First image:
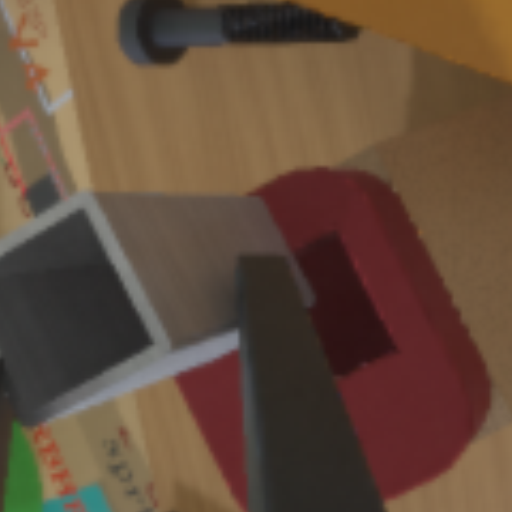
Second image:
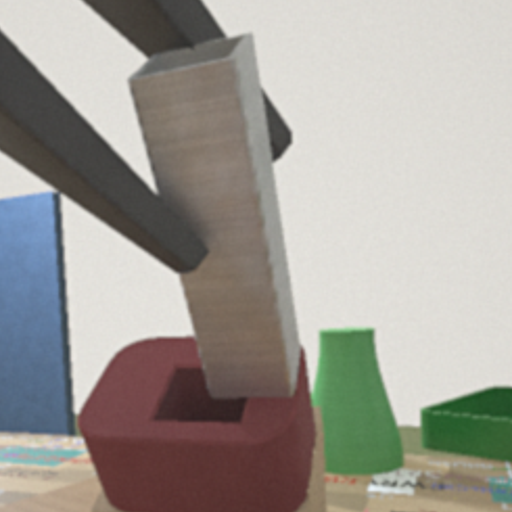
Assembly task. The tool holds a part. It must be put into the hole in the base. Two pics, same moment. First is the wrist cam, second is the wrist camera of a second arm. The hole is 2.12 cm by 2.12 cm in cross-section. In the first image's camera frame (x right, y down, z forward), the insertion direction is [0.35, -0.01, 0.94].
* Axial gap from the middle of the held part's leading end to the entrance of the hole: 0.6 mm
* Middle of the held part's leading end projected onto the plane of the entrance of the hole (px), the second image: [256, 372]
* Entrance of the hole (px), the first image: [307, 319]
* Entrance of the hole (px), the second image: [205, 390]
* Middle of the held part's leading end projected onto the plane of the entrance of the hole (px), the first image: [236, 277]

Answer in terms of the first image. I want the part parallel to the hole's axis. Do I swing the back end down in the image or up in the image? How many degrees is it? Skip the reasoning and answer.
0°
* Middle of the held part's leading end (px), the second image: [256, 370]

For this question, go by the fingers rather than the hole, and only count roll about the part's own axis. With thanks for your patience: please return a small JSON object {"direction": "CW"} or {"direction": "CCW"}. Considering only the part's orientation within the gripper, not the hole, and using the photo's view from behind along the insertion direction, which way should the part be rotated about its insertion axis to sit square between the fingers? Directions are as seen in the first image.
{"direction": "CW"}

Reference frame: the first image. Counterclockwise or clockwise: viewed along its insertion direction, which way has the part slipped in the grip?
It has slipped counterclockwise in the grip.
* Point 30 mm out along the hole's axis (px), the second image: [179, 283]
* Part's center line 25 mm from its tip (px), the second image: [238, 283]
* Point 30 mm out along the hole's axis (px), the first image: [252, 341]

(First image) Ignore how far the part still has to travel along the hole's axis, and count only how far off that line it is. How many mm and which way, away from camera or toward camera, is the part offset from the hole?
9.3 mm away from the camera.

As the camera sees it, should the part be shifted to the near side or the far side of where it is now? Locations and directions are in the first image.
the near side
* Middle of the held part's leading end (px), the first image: [235, 277]

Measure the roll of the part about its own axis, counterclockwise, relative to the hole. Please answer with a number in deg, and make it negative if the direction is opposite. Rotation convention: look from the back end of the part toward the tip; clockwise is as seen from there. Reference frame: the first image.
1
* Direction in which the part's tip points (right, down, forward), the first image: [0.31, 0.01, 0.95]

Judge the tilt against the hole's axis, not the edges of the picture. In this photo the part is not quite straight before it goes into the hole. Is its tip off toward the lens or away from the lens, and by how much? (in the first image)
Away from the lens, 3°

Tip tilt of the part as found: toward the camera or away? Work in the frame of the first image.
As found, the tip is tilted 3° away from the camera.

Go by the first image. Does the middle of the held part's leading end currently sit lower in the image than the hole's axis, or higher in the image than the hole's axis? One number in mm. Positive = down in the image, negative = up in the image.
-9.8

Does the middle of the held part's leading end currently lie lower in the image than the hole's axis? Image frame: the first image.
No
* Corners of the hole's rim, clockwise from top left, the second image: [176, 365], [256, 364], [240, 420], [152, 418]

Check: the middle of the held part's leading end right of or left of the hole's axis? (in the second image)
Right

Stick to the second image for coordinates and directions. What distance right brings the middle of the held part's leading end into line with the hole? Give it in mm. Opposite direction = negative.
-13.1
